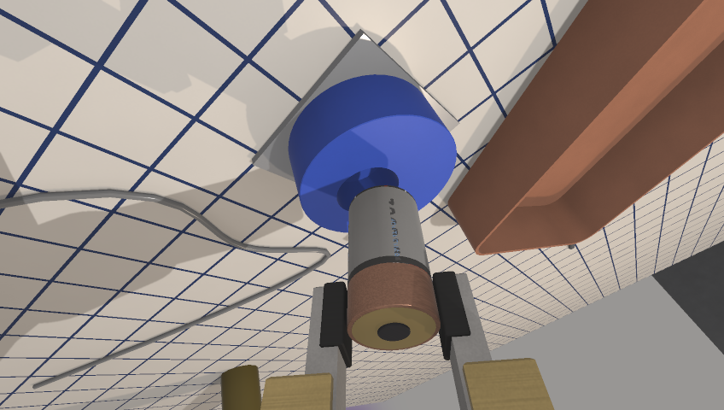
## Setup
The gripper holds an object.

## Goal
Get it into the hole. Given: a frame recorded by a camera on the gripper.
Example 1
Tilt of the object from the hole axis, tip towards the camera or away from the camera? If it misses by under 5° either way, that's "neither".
away

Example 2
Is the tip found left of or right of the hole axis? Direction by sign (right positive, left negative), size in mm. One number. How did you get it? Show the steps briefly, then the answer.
Tip at (382, 211), hole at (368, 191)
Gap along the axis ≈ 16.6 mm
Pushed straight in, it lands at (372, 186)
Its miss has a component of 5.5 px right
Scale that way ≈ 1.94 px/mm
Offset = 5.5 / 1.94 = 2.8 mm
=> 2.8

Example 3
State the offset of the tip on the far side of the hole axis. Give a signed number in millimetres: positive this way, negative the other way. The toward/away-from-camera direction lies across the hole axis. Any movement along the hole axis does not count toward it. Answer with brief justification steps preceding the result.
Tip at (382, 211), hole at (368, 191)
Gap along the axis ≈ 16.6 mm
Pushed straight in, it lands at (372, 186)
Its miss has a component of 3.1 px towards the camera
Scale that way ≈ 1.2 px/mm
Offset = 3.1 / 1.2 = 2.6 mm
=> -2.6

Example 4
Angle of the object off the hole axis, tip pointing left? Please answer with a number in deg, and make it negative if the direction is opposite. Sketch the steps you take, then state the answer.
Tip at (382, 211)
50 mm back along its center line: (391, 302)
If it were straight, that would be at (424, 306)
The difference has a component of 28.2 px left
At about 2.58 px/mm, that's 28.2 / 2.58 = 10.9 mm
Its tail end leans asin(10.9 / 50) = 13° that way, so its tip points right
=> -13
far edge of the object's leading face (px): (390, 233)
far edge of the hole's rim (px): (375, 208)
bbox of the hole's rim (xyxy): [336, 167, 398, 212]
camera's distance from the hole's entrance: 17.7 cm
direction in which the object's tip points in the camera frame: [-0.02, -0.68, 0.74]
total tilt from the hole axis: 18°
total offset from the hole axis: 3.9 mm
